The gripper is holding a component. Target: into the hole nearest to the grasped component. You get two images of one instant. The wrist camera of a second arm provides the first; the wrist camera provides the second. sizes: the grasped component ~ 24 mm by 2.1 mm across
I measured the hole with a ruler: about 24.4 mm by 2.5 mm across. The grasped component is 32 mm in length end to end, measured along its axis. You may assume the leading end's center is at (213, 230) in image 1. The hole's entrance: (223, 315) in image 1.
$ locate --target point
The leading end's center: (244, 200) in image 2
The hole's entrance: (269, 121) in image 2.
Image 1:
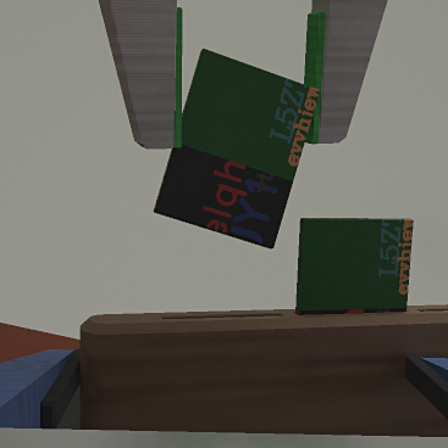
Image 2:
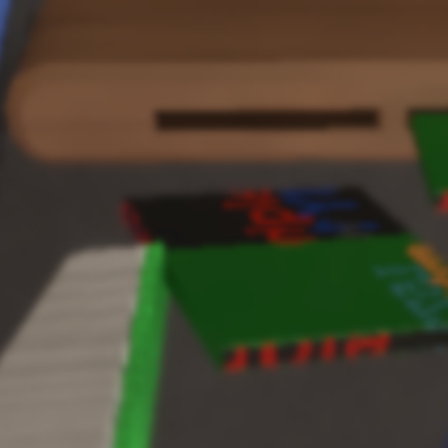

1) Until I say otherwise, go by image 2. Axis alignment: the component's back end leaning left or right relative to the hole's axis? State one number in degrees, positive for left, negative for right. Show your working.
Leading end at (244, 200)
30 mm back along its center line: (361, 333)
If it were straight, that would be at (248, 382)
The difference has a component of 115.0 px right
At about 12.86 px/mm, that's 115.0 / 12.86 = 8.9 mm
Its back end leans asin(8.9 / 30) = 17° that way, so its leading end points left
So: -17
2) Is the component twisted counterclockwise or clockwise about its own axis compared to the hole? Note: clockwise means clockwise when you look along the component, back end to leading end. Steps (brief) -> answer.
Across its leading end, its midline runs from (122, 206) to (357, 195)
Matched to the hole, that would run from (122, 219) to (358, 183)
So it's rolled about 6° clockwise
So: clockwise
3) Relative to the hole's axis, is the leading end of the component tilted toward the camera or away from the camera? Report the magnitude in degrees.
away, 6°
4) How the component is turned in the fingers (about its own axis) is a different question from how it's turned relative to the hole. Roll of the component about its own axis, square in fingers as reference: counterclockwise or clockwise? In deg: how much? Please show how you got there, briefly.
Across its leading end, its midline runs from (122, 206) to (357, 195)
Square in the fingers, that would run from (123, 228) to (358, 174)
So it's rolled about 11° clockwise
So: clockwise, 11°
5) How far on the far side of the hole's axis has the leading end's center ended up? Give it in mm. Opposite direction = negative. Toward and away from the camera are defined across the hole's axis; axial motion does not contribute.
0.7
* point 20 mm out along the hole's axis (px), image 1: (226, 213)
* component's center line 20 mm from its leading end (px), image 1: (243, 130)
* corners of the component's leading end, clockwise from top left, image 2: (123, 196), (358, 185), (356, 204), (121, 217)
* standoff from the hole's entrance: 16.8 mm
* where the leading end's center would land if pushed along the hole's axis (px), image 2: (243, 128)
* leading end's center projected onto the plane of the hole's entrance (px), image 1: (211, 317)
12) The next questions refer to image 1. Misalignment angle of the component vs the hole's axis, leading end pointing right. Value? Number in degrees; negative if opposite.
-15
